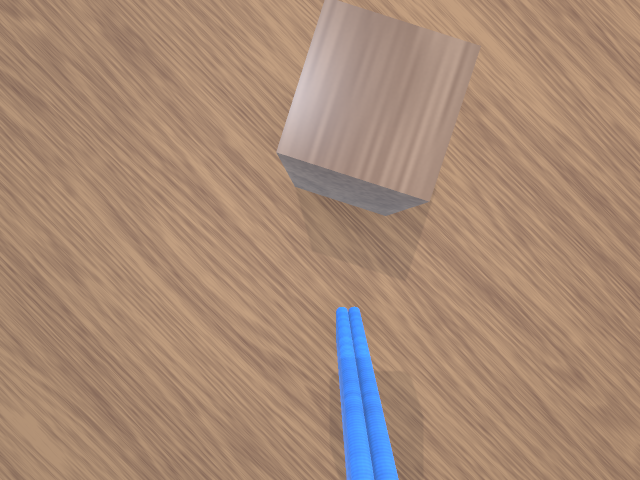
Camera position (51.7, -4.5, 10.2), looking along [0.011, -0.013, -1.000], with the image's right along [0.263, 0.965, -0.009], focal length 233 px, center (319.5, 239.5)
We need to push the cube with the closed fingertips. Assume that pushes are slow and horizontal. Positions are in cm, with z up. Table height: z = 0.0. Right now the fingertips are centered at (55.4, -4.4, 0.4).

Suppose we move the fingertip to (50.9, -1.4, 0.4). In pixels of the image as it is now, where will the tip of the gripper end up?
(389, 198)

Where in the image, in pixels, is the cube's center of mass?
(363, 134)

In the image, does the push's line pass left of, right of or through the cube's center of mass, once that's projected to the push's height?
Right of it

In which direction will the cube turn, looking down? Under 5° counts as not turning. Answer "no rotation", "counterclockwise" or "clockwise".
counterclockwise
